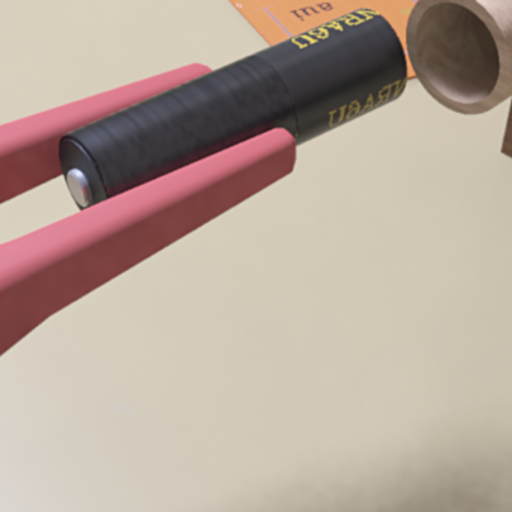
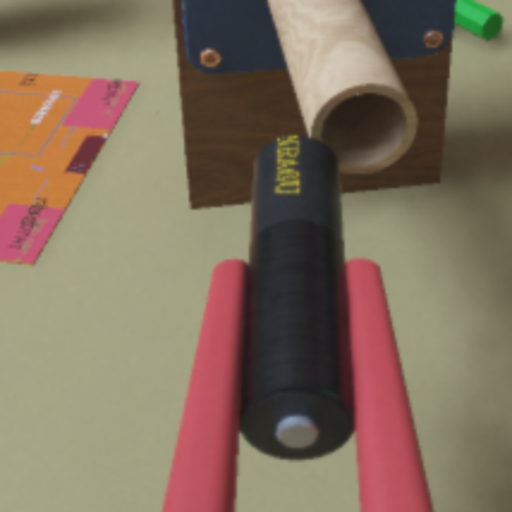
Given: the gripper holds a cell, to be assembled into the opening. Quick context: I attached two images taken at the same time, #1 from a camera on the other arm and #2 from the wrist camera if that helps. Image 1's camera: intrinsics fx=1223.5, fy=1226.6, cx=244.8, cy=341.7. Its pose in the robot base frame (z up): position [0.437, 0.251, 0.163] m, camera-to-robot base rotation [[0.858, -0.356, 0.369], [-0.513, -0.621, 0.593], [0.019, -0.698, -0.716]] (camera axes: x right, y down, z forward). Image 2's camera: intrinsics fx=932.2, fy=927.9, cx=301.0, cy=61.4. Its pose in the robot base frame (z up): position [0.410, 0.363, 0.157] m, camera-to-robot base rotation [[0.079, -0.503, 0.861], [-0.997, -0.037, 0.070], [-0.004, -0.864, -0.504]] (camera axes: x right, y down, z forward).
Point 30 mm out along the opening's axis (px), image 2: (411, 248)
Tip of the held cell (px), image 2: (296, 168)
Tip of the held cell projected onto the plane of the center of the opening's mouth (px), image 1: (388, 48)
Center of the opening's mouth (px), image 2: (364, 130)
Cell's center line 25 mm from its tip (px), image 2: (296, 277)
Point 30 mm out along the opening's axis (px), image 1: (310, 142)
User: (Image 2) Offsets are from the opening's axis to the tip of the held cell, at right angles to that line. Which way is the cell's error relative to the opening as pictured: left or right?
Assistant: Left
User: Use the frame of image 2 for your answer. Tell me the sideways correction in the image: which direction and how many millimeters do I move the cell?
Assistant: Right, 12.8 mm
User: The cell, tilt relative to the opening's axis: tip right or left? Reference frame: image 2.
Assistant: Right
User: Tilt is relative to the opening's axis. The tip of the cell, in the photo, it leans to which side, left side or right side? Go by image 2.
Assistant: right
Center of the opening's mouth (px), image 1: (456, 53)
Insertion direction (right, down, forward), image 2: [-0.16, -0.50, 0.85]
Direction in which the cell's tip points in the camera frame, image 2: [-0.01, -0.54, 0.84]
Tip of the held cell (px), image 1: (377, 54)
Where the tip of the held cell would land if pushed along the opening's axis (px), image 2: (294, 159)
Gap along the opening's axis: 2.4 mm
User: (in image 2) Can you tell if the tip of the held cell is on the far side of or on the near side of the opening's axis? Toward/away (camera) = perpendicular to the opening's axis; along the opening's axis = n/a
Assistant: Far side
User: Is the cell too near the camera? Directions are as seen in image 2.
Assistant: No
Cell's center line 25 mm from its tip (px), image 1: (239, 116)
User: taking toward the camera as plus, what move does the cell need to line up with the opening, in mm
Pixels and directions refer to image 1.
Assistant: +11.6 mm
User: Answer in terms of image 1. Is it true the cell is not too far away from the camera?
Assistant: No
